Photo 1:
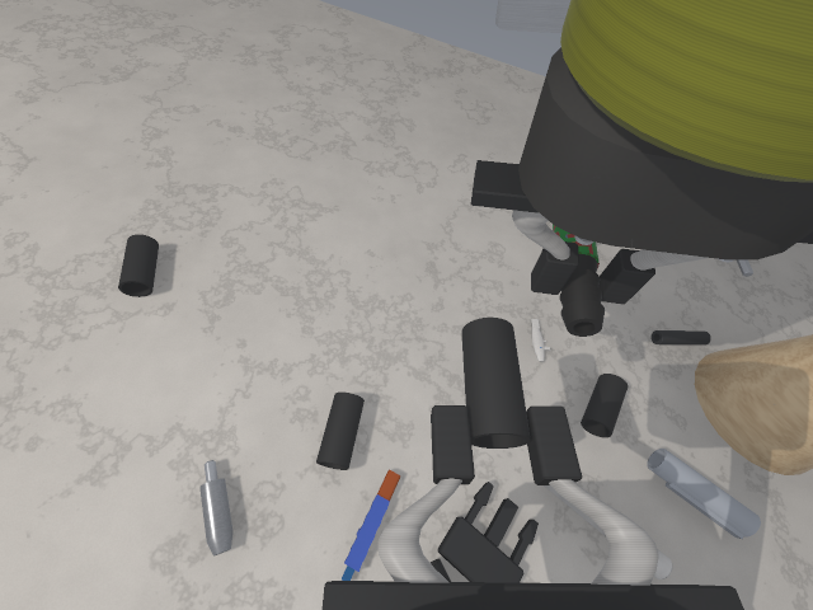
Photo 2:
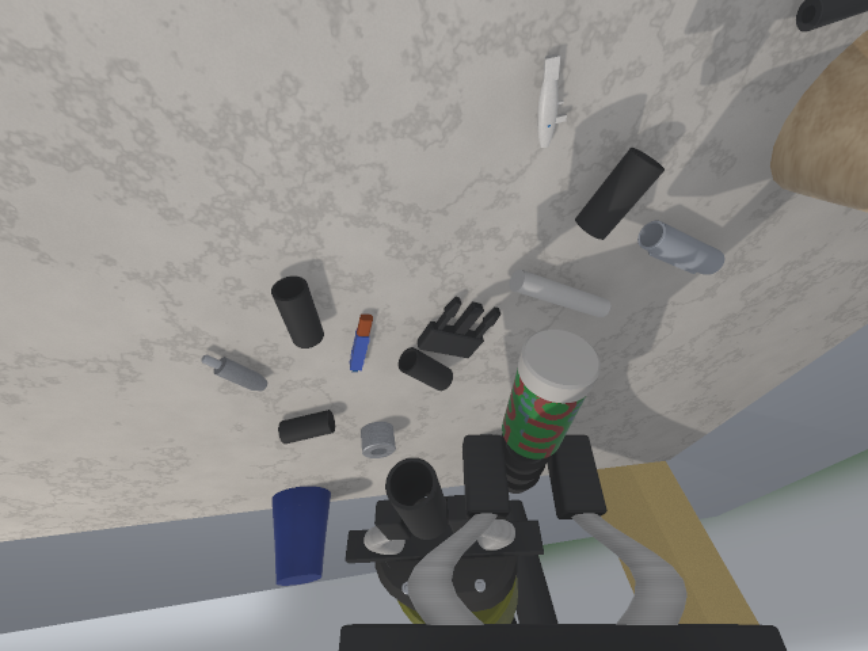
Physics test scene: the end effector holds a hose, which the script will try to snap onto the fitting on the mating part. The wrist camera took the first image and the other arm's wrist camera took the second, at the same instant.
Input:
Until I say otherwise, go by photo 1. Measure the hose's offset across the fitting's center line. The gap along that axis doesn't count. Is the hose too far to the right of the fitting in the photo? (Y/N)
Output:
N
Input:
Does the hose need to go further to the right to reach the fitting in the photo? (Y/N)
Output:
Y
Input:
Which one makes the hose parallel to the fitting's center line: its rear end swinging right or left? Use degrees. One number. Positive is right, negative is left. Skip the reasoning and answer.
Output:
-8
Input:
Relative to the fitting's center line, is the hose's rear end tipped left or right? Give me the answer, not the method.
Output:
right
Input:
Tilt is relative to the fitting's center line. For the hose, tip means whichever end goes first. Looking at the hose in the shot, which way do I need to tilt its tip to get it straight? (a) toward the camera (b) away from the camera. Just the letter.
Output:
b
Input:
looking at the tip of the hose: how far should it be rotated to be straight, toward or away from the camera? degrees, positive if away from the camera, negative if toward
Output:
+4°
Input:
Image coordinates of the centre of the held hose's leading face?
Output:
(487, 330)
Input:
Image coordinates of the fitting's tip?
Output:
(584, 327)
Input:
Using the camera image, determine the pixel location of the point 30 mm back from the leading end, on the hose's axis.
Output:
(495, 412)
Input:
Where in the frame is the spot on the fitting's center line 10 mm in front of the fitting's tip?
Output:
(587, 351)
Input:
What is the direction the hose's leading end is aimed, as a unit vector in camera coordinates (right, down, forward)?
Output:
[0.04, -0.83, 0.55]
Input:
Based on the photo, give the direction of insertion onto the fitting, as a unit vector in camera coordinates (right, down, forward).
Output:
[0.19, -0.80, 0.57]
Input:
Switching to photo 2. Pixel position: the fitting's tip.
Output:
(513, 476)
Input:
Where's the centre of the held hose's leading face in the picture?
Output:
(411, 482)
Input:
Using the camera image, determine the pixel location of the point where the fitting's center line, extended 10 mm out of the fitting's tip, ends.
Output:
(508, 487)
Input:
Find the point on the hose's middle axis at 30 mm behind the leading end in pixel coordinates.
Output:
(424, 509)
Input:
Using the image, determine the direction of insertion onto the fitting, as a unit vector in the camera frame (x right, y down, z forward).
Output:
[0.00, -0.68, -0.74]
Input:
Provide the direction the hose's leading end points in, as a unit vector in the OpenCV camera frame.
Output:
[-0.15, -0.64, -0.75]
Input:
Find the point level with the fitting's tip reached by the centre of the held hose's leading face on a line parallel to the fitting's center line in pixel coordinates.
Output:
(410, 474)
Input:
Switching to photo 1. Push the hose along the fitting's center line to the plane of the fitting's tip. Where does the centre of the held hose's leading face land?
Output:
(488, 314)
